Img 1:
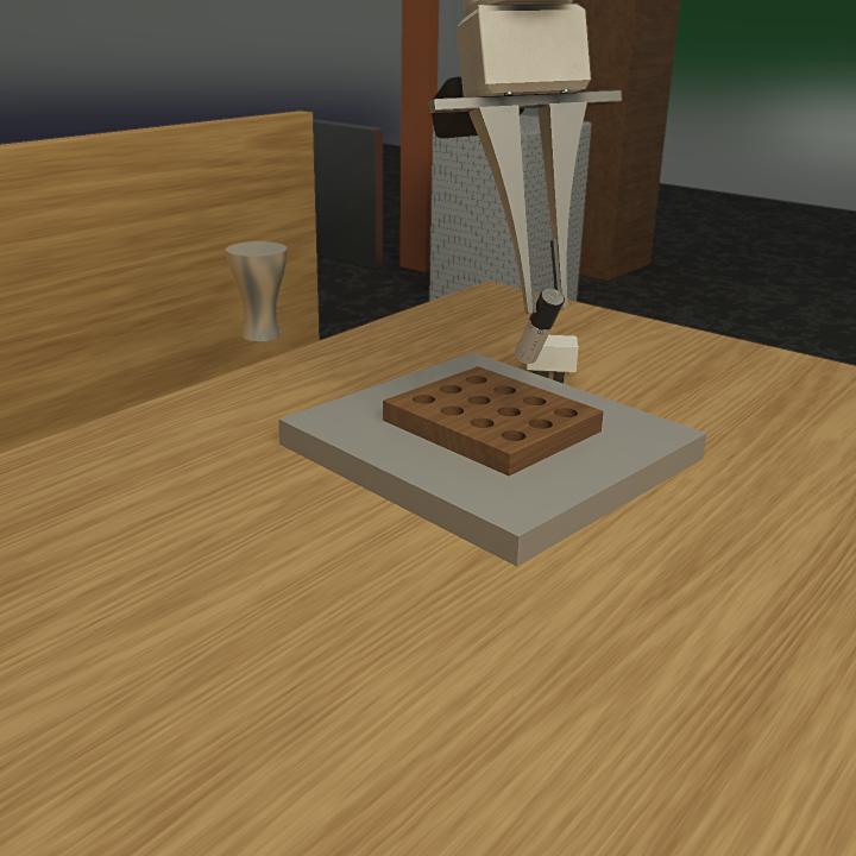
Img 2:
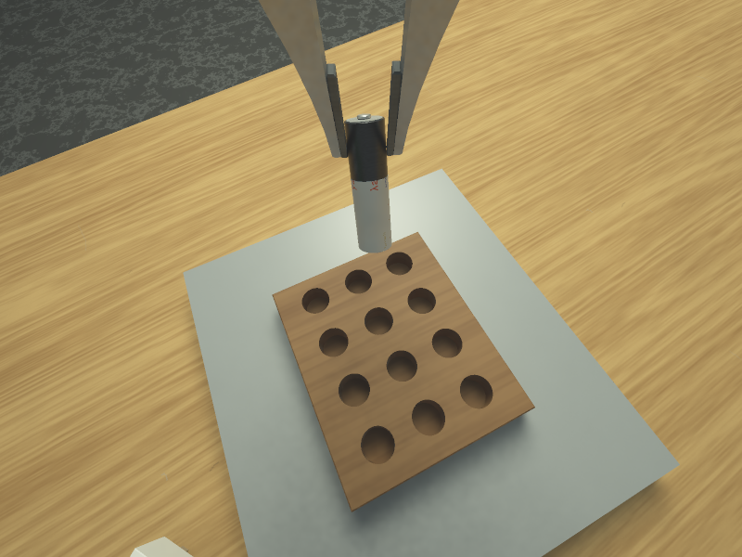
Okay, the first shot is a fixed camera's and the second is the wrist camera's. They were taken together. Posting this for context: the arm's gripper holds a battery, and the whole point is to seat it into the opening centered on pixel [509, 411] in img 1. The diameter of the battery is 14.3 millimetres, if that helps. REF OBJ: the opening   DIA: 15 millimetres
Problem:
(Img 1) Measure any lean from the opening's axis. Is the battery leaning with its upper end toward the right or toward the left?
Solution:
Its upper end is leaning toward the right.
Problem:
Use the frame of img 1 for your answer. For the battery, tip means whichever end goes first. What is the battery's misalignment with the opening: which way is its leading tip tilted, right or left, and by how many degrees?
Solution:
Left, 15 degrees
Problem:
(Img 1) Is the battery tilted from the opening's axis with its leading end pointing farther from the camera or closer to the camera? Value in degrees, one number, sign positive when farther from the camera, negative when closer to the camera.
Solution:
26
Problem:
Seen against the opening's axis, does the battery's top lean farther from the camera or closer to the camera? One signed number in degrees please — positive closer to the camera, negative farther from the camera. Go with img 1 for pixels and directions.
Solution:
26
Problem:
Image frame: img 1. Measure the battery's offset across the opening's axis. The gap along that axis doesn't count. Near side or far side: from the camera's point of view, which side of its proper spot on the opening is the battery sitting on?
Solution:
Near side
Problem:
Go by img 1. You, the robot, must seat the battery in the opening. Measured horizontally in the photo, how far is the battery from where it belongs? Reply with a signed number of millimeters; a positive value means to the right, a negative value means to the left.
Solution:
+8.1 mm
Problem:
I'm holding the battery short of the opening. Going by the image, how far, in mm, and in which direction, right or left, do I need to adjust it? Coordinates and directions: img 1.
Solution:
8.1 mm, left
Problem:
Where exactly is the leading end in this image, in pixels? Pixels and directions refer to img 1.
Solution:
x=525, y=355
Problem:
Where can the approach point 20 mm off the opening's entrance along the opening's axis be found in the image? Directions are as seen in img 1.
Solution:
x=510, y=382
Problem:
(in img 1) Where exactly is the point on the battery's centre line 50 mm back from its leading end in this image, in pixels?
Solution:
x=552, y=296
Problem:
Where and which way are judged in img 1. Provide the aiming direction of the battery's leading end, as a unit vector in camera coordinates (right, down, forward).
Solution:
[-0.23, 0.60, 0.77]
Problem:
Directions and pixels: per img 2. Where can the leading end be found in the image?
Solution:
x=375, y=245
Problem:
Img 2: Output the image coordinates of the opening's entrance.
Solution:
x=378, y=320
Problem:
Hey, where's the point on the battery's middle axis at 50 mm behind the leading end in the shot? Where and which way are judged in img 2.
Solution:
x=364, y=118
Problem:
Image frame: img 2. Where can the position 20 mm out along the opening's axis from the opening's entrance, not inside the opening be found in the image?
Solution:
x=377, y=306
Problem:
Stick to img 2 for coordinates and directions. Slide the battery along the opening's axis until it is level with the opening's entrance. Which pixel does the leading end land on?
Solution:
x=377, y=289
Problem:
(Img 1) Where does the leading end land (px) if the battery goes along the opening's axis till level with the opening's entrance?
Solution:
x=521, y=422
